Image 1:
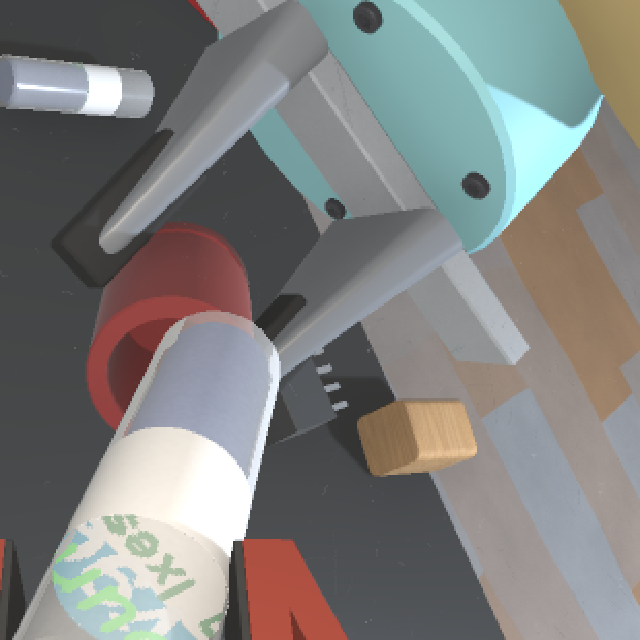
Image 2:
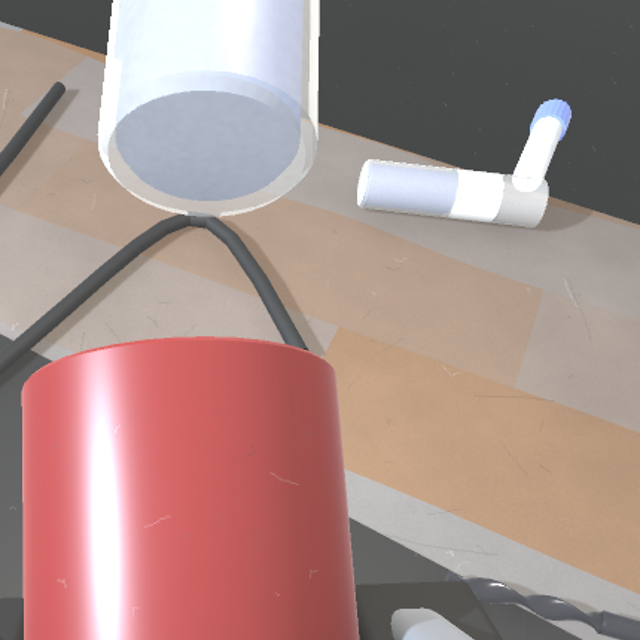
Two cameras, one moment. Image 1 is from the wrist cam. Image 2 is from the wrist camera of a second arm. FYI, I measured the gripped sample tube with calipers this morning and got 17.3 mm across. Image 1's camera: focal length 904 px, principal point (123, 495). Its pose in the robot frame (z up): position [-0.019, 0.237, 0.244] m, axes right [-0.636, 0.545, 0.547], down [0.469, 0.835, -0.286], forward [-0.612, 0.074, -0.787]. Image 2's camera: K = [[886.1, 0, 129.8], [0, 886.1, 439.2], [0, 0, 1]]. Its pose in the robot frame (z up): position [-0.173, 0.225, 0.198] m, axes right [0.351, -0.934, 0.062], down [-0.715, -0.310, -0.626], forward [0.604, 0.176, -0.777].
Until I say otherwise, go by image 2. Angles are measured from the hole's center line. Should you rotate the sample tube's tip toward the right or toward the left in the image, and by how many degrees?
Toward the right, 6°
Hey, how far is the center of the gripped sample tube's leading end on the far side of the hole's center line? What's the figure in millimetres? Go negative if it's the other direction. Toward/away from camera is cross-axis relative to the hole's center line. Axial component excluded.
-12
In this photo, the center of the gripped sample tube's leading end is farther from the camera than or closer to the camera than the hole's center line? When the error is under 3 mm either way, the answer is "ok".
closer
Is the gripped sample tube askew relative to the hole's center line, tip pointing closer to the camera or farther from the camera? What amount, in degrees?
closer, 8 degrees
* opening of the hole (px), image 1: (170, 378)
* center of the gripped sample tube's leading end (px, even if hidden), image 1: (218, 366)
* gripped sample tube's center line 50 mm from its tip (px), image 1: (134, 601)
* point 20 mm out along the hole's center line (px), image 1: (165, 444)
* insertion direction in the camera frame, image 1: [0.08, -0.57, 0.82]
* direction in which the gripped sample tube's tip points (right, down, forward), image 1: [0.24, -0.56, 0.80]
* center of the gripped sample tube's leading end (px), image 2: (205, 160)
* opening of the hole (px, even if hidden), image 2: (177, 386)
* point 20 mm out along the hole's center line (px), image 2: (167, 179)
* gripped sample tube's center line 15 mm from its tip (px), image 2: (214, 12)
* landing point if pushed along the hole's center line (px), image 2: (215, 342)
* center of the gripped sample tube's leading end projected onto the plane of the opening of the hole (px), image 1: (217, 321)
